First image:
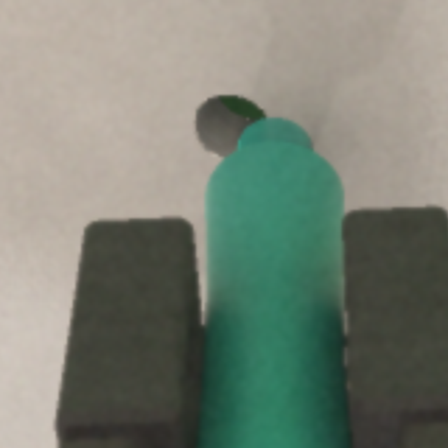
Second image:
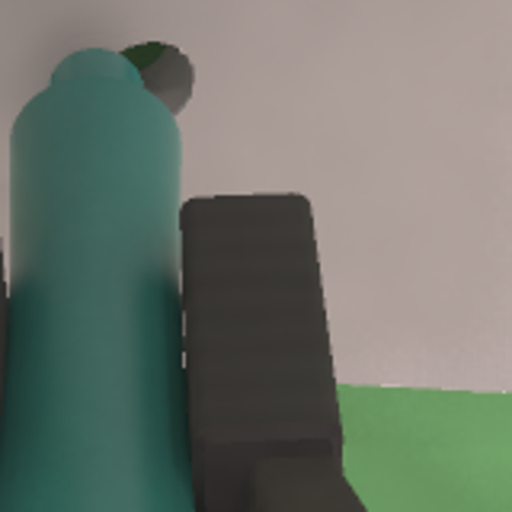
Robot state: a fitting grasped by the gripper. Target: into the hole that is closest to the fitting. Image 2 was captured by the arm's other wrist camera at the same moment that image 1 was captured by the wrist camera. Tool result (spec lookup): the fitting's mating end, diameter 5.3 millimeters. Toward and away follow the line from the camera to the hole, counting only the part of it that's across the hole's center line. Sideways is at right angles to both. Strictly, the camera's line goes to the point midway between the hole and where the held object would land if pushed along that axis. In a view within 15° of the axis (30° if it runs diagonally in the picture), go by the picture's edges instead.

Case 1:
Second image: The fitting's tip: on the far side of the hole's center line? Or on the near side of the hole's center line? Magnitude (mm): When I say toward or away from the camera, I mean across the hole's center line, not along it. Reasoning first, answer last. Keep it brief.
The second image: tip at (95, 85), hole at (147, 84)
The first image: tip at (275, 147), hole at (233, 129)
Let g be the gap along the axis, d the offset away from the second image's camera, and s the offset to the right in the second image
s ≈ -2.7 mm
In the second image it looks -1.1 mm out along the axis: 0.56 g + 0.83 d + 0.02 s = -1.1
In the first image it looks 0.0 mm out along the axis: 0.59 g - 0.62 d + 0.52 s = 0.0
Solving: g = 0.6 mm, d = -1.7 mm
Final answer: Near side, 1.7 mm
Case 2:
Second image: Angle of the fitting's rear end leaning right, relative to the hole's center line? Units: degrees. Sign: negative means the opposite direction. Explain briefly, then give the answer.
Tip at (95, 85)
30 mm back along its center line: (94, 441)
If it were straight, that would be at (234, 425)
The difference has a component of 133.7 px left
At about 22.03 px/mm, that's 133.7 / 22.03 = 6.1 mm
Its rear end leans asin(6.1 / 30) = 12° that way, so its tip points right
Final answer: -12
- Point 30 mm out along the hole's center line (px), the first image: (109, 415)
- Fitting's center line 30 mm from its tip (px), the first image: (274, 442)
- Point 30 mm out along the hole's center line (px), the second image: (295, 418)
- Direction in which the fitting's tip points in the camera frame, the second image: [-0.06, -0.60, 0.80]
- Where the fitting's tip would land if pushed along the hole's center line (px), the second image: (93, 80)
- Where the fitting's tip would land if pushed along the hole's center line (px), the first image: (276, 142)
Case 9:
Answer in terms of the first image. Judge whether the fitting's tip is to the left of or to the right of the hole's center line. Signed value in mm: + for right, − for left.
+3.2
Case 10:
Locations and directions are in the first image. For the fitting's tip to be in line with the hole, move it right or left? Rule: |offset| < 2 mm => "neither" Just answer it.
Left
